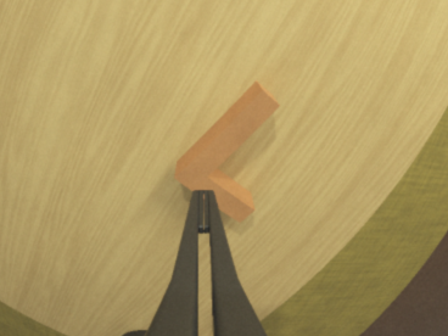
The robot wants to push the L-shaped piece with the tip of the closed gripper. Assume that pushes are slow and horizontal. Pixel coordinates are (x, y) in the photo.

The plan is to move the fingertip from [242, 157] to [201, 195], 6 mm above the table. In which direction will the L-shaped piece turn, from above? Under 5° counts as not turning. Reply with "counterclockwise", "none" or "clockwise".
clockwise
